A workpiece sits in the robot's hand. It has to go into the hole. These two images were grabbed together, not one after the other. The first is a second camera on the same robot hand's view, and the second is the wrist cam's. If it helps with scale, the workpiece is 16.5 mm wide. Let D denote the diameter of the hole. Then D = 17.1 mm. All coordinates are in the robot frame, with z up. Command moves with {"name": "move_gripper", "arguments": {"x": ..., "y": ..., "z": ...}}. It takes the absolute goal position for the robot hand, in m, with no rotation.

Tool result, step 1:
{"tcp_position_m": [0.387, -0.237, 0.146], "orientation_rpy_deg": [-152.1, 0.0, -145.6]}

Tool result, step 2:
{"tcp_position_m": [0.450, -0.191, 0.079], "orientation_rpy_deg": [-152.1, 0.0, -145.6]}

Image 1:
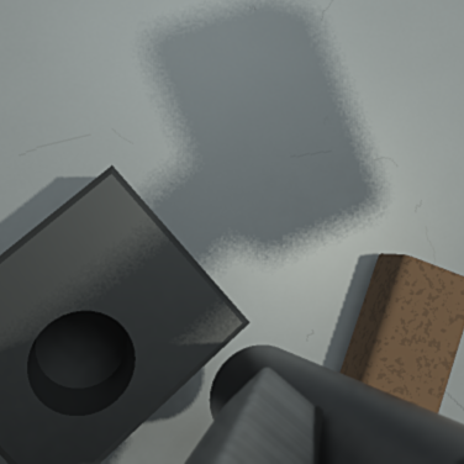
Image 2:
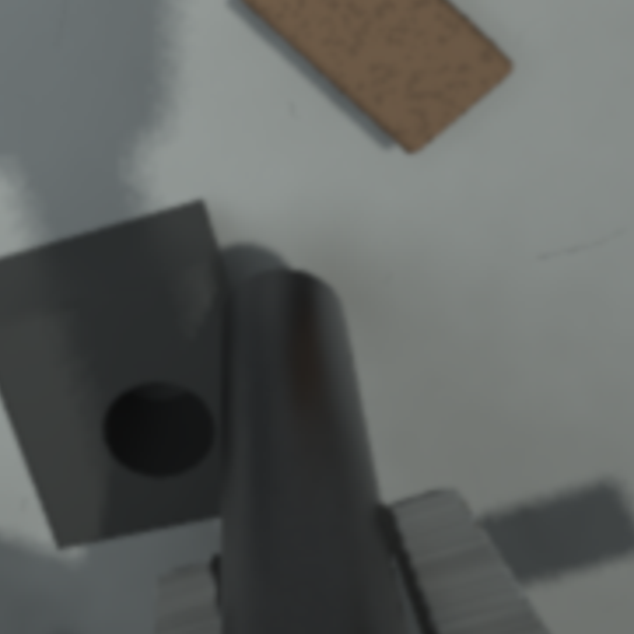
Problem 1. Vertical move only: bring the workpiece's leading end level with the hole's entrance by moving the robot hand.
{"name": "move_gripper", "arguments": {"x": 0.450, "y": -0.191, "z": 0.069}}
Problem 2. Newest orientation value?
[-152.1, 0.0, -145.6]
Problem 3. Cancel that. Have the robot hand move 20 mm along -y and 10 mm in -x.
{"name": "move_gripper", "arguments": {"x": 0.440, "y": -0.211, "z": 0.079}}
